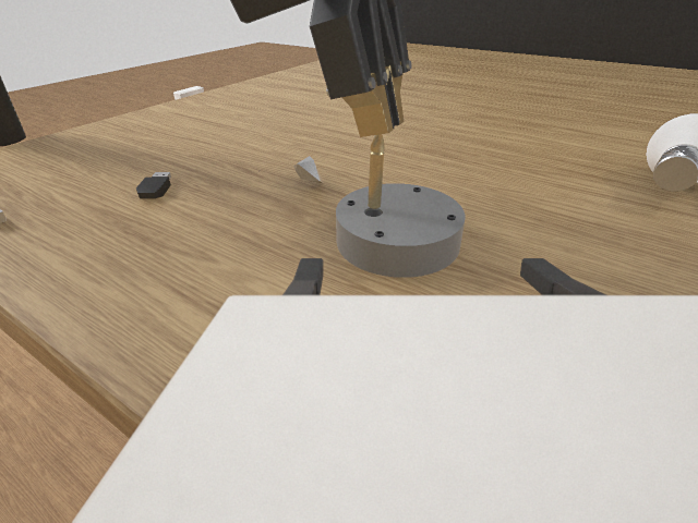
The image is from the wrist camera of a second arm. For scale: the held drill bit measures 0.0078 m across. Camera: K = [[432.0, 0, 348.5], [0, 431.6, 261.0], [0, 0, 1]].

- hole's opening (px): [373, 212]
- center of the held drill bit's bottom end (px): [374, 206]
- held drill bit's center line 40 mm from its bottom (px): [377, 141]
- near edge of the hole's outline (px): [373, 216]
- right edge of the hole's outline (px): [381, 212]
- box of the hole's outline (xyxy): [365, 208, 381, 216]
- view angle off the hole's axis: 61°
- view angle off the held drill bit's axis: 61°
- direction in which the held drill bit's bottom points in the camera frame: [-0.01, 0.81, 0.59]
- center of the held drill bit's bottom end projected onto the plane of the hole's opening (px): [374, 209]
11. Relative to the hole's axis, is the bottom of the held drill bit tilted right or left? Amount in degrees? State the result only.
left, 1°
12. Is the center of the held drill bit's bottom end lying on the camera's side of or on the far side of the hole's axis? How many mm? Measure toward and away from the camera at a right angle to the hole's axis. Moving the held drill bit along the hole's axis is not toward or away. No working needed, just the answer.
far side, 3.8 mm
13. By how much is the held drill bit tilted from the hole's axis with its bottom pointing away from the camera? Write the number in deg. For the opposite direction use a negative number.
1
